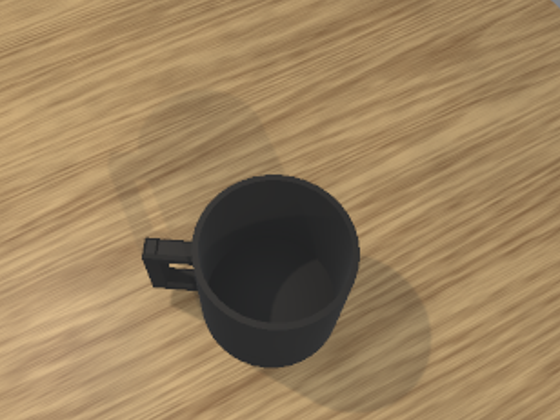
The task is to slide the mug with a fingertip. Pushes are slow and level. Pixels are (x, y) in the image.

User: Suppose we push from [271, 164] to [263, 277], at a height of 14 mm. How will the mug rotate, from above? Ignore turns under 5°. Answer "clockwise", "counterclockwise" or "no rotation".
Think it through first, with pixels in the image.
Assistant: In the image, it goes mostly down.
The center of mass is at [262, 279]. Projected to the push's height, it's at [261, 290].
The push's line passes through the center of mass.
Pushing down, through the center of mass, slides it with almost no turn.
Answer: no rotation
